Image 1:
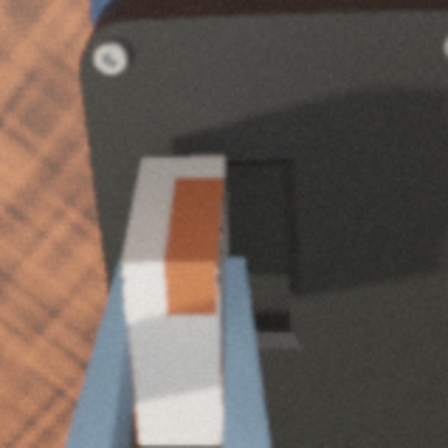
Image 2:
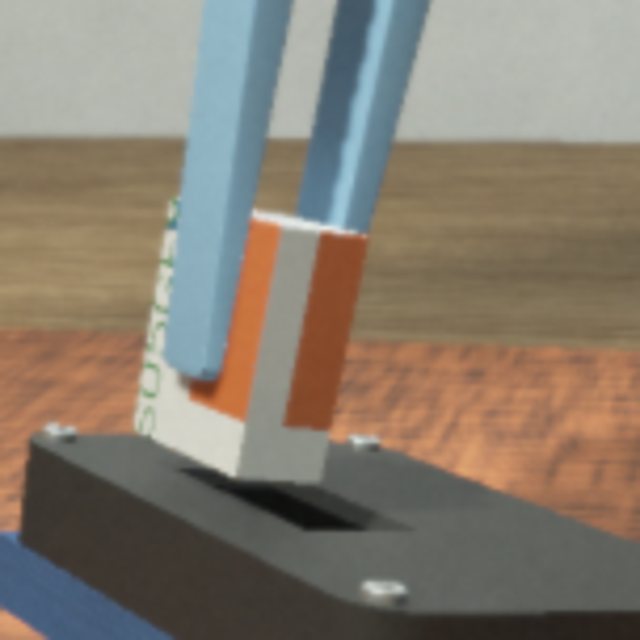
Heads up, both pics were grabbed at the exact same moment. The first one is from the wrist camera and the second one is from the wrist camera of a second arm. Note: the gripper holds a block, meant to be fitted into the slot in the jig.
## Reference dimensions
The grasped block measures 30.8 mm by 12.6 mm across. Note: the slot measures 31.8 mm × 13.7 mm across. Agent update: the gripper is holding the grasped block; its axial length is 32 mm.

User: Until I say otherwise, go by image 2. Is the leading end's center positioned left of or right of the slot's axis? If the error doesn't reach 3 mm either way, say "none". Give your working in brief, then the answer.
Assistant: Leading end at [222, 458], slot at [291, 498]
Gap along the axis ≈ 4.1 mm
Pushed straight in, it lands at [218, 488]
Its miss has a component of 74.4 px left
Scale that way ≈ 7.43 px/mm
Offset = 74.4 / 7.43 = 10.0 mm
Answer: left

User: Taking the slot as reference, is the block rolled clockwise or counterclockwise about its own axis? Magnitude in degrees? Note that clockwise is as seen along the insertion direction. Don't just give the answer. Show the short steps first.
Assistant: Across its leading end, its midline runs from [181, 454] to [263, 461]
Matched to the slot, that would run from [181, 454] to [262, 461]
So it's rolled about 2° clockwise
Answer: clockwise, 2°

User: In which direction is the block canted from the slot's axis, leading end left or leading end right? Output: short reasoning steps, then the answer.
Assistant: Leading end at [222, 458]
30 mm back along its center line: [264, 228]
If it were straight, that would be at [256, 227]
The difference has a component of 8.3 px right
At about 7.75 px/mm, that's 8.3 / 7.75 = 1.1 mm
Its back end leans asin(1.1 / 30) = 2° that way, so its leading end points left
Answer: left

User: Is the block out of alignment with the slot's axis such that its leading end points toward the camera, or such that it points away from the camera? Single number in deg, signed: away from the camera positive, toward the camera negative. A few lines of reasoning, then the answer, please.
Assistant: If it were straight, the block would be seen about 80° from end-on
It's seen about 82° from end-on
Its back end leans 82 - 80 = 2° away from the camera, so its leading end points toward the camera
Answer: -2

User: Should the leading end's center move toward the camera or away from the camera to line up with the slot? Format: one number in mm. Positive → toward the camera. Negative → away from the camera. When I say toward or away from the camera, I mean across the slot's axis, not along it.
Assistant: 0.4
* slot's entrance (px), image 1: [244, 259]
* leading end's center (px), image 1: [188, 243]
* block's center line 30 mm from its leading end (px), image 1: [176, 353]
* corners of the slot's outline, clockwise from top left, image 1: [195, 173], [282, 170], [290, 338], [210, 339]
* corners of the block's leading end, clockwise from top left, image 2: [132, 431], [212, 438], [319, 486], [234, 479]
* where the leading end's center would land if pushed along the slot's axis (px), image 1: [191, 230]

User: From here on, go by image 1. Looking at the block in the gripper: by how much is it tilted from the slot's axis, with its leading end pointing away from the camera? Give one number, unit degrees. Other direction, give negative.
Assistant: 1

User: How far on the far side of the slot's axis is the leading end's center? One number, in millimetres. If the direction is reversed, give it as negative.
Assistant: -3.7

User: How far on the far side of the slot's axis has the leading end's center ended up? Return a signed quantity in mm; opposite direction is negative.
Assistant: -3.7
